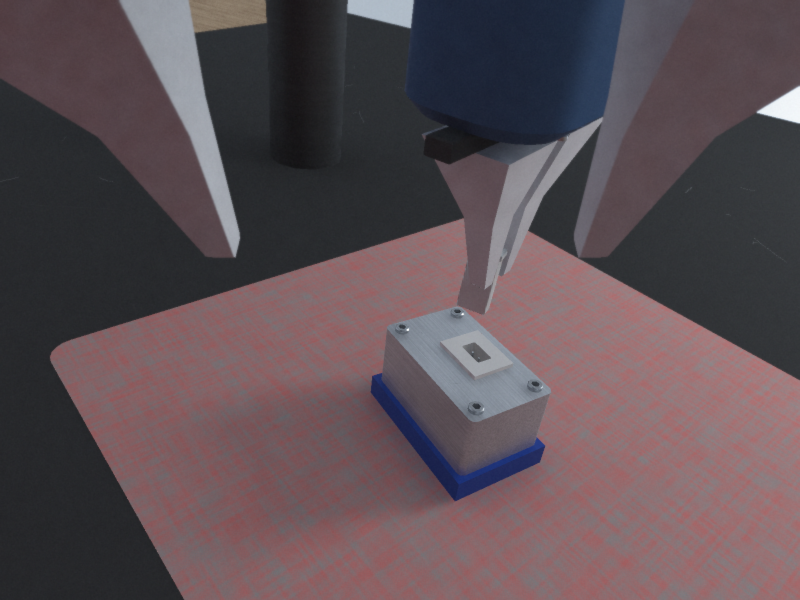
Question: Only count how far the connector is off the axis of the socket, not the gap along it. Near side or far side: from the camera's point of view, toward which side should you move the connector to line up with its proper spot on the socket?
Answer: Far side
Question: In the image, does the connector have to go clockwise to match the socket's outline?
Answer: Yes.
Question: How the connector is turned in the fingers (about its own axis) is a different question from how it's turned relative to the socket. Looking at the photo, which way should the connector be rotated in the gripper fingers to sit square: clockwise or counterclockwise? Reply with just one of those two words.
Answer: clockwise
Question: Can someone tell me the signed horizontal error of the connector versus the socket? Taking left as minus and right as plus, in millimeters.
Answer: -5.1 mm
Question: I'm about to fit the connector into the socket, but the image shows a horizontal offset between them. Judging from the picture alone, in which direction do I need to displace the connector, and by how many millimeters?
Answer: Right, 5.1 mm.
